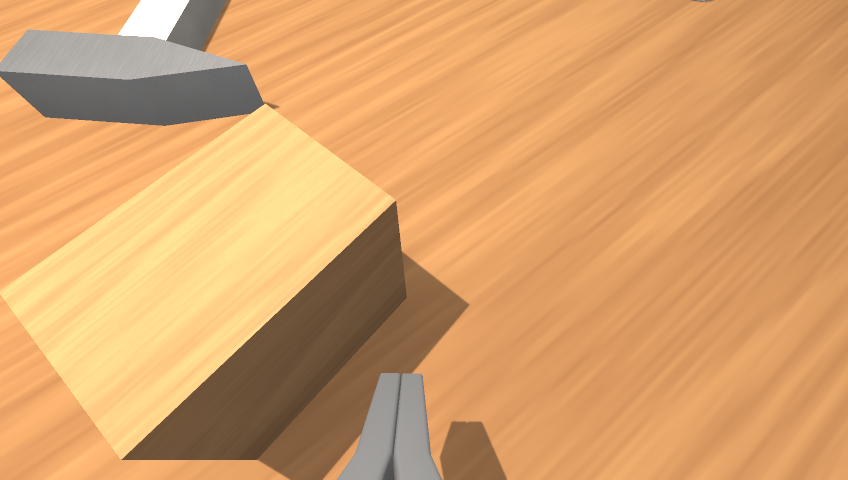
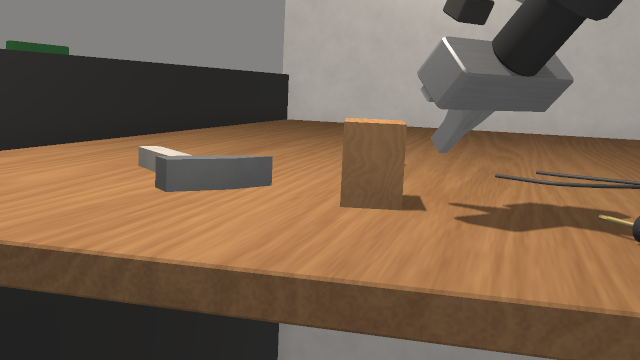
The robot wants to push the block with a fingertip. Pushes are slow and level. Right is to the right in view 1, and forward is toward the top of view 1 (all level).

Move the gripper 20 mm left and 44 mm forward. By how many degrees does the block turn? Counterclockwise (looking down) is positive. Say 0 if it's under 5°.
21
